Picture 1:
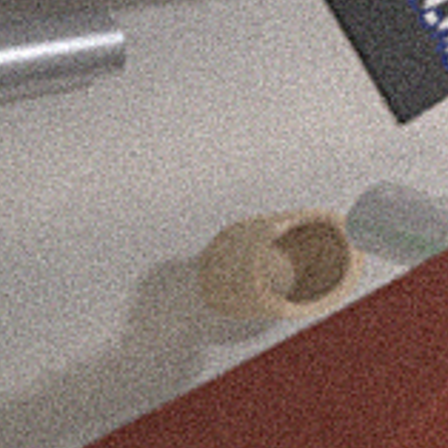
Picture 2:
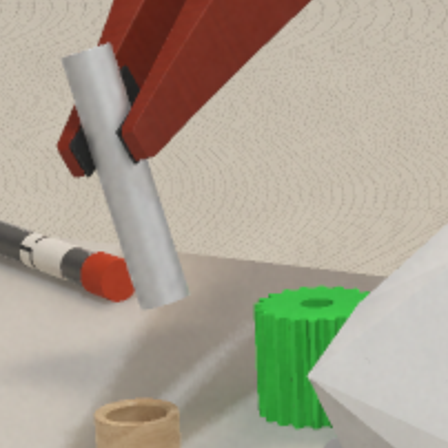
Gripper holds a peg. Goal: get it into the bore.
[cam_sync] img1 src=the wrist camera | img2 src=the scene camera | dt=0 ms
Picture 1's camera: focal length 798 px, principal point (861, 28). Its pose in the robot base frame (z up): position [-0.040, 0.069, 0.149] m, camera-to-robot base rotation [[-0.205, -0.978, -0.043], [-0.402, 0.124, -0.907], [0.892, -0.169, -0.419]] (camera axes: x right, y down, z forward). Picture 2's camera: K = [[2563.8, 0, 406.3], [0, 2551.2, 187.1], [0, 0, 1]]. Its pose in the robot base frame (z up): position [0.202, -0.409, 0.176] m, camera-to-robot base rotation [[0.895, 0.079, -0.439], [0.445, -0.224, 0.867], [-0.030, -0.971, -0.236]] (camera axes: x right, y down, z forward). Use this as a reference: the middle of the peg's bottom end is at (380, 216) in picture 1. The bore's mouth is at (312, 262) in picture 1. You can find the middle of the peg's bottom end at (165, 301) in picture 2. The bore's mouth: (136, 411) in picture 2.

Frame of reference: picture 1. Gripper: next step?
Tilt the peg's tail end 16° toward the top of the picture and 5° nearer to the camera, pivoting on its leading end. Shift the peg 6 mm toward the bottom of the picture and 4 mm further from the camera. Then push it straight in.
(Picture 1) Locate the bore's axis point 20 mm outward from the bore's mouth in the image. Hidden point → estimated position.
(395, 255)
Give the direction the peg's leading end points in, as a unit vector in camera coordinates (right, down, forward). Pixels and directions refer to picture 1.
[-0.91, -0.12, 0.39]
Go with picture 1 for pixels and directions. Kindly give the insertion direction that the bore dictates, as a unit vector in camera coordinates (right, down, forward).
[-0.89, 0.17, 0.42]
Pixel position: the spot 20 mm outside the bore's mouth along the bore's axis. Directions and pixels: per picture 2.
(130, 314)
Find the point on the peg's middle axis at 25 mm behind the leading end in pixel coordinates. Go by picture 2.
(126, 180)
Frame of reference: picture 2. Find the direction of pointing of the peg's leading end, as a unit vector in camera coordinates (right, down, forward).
[0.29, 0.95, 0.10]
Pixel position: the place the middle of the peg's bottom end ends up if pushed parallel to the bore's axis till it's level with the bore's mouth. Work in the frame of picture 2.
(171, 411)
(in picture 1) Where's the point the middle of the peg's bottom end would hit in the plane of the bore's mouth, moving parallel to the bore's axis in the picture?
(285, 227)
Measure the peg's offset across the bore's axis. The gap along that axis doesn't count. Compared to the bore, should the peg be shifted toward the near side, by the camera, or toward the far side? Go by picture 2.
Toward the far side, 1 mm.
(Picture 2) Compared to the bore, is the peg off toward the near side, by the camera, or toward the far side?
Toward the near side, 1 mm.
